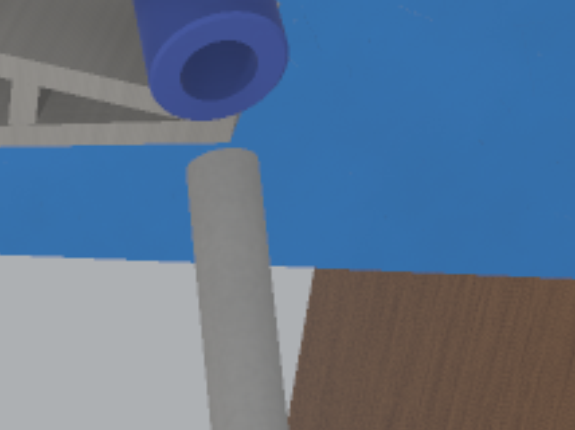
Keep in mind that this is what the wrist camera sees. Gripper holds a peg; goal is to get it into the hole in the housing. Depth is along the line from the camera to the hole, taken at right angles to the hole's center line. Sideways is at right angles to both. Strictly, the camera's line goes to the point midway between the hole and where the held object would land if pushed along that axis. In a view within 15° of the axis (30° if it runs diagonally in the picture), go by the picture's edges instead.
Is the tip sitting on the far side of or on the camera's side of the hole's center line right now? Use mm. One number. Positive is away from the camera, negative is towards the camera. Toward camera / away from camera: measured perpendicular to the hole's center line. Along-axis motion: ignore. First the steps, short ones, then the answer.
Tip at (222, 166), hole at (218, 71)
Gap along the axis ≈ 2.9 mm
Pushed straight in, it lands at (217, 145)
Its miss has a component of 71.0 px away from the camera
Scale that way ≈ 7.44 px/mm
Offset = 71.0 / 7.44 = 9.5 mm
Answer: 9.5

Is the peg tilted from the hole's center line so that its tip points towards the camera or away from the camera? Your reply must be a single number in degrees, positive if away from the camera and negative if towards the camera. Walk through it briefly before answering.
If it were straight, the peg would be seen about 46° from end-on
It's seen about 62° from end-on
Its back end leans 62 - 46 = 16° away from the camera, so its tip points towards the camera
Answer: -16

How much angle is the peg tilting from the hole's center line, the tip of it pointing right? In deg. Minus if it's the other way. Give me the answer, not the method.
6
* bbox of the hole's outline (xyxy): [180, 40, 257, 100]
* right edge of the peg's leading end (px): (258, 158)
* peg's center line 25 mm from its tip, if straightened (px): (266, 364)
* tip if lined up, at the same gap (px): (223, 92)
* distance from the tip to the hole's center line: 9.7 mm
